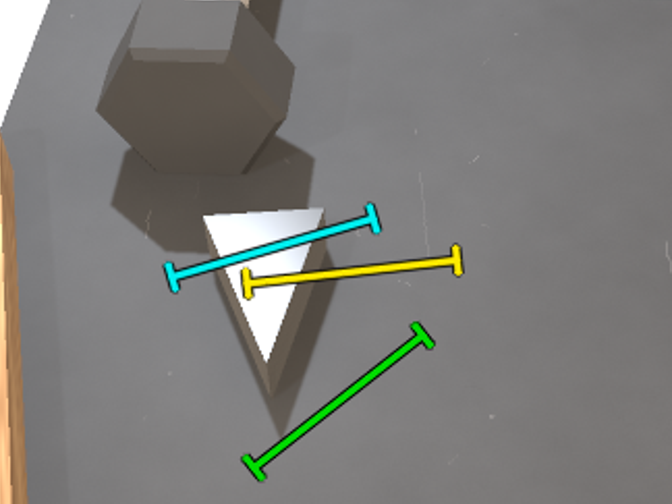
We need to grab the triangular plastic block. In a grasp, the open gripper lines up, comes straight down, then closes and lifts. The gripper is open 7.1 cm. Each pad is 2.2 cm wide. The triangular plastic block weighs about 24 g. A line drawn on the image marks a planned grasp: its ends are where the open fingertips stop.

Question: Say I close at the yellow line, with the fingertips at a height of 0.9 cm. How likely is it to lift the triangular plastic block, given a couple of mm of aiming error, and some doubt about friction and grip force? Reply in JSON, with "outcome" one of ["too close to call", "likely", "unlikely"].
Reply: {"outcome": "unlikely"}
